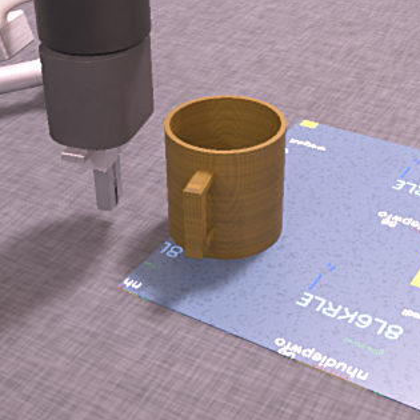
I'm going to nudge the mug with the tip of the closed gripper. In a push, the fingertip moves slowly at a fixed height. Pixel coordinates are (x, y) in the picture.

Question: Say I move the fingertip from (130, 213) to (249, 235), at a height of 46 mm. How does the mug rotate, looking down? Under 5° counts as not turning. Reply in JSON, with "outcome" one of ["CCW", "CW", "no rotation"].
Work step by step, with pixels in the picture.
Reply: In the picture, it goes mostly right.
The center of mass is at (222, 188). Projected to the push's height, it's at (222, 176).
The push's line passes below the center of mass.
Pushing right, below the center of mass, turns it counterclockwise.
Answer: {"outcome": "CCW"}
